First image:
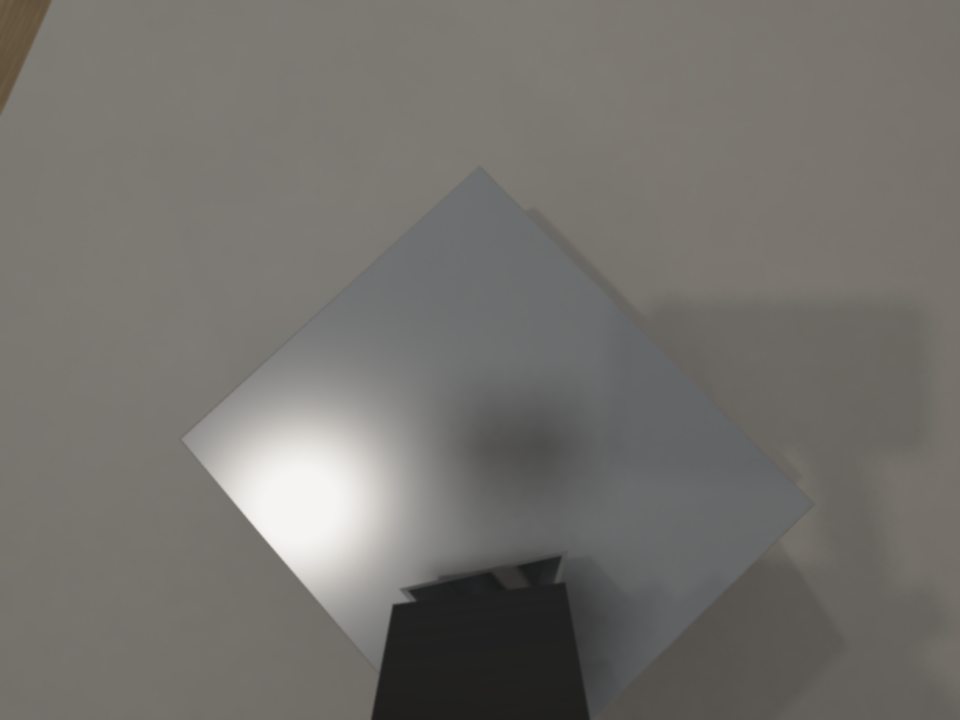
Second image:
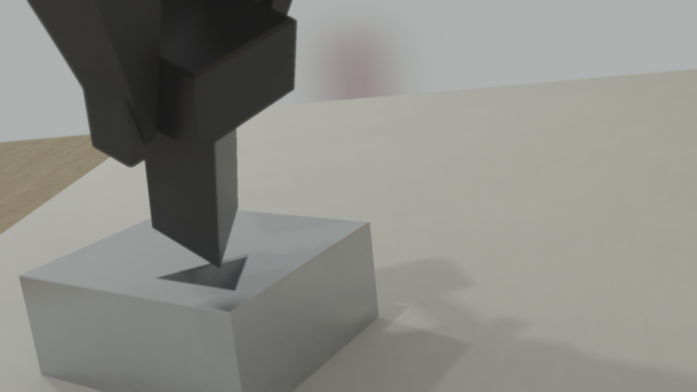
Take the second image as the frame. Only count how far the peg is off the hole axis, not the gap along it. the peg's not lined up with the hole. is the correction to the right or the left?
to the right
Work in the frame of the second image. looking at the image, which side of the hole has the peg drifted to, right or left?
left
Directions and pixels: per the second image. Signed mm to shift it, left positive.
-1.3 mm
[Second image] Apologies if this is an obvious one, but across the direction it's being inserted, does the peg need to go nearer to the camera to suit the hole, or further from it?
nearer
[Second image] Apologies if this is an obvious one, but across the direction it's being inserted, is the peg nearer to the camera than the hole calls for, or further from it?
further
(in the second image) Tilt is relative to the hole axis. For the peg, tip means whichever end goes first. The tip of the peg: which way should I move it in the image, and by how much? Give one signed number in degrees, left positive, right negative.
-4°
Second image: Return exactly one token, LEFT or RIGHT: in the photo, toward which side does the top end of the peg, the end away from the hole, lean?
RIGHT
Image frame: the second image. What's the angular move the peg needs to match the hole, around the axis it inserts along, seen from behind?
5 degrees counterclockwise
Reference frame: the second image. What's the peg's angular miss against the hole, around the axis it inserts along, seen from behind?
5 degrees clockwise
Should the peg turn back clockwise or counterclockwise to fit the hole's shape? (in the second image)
counterclockwise
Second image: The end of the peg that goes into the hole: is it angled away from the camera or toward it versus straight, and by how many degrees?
Away from the camera, 26°
